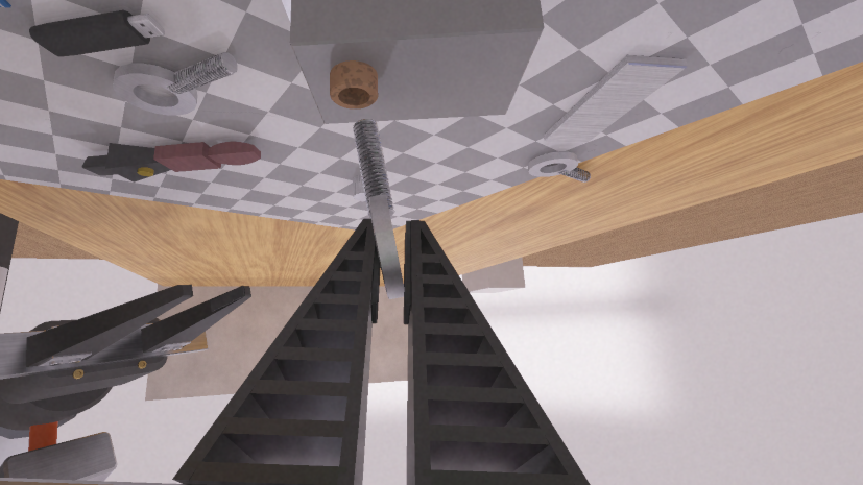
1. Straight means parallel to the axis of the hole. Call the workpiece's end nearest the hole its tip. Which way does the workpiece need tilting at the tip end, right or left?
Right

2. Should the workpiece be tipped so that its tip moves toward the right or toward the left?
Its tip should move toward the right.

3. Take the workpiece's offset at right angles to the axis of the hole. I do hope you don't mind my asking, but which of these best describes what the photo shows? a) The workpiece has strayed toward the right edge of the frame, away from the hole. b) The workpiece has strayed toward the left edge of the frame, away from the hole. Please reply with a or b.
a

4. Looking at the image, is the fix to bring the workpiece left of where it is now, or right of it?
The fix is to bring it left.

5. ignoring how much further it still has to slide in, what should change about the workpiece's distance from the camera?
make it closer

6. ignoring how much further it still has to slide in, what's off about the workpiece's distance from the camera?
it's too far

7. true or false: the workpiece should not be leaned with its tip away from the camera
true

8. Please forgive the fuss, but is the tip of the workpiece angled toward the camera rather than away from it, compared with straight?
No
